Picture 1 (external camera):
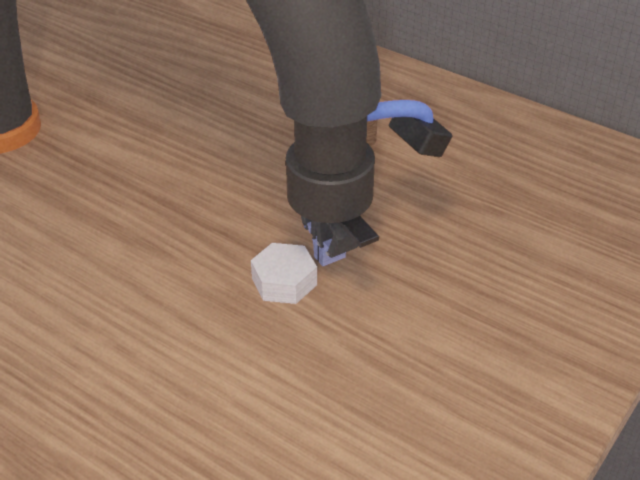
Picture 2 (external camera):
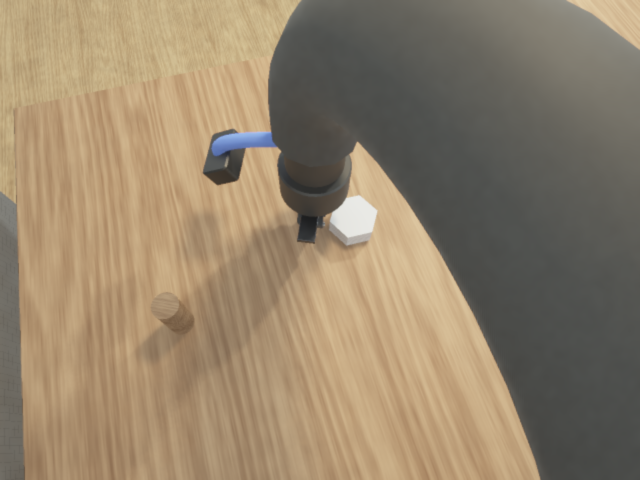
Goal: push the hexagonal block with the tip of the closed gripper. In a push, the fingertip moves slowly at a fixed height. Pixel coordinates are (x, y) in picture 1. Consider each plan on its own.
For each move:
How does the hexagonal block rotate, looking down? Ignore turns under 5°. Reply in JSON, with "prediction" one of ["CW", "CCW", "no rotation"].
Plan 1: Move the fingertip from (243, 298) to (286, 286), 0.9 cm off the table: {"prediction": "CCW"}
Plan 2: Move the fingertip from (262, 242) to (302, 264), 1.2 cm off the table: {"prediction": "CW"}
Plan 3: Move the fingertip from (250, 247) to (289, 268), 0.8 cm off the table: {"prediction": "CW"}
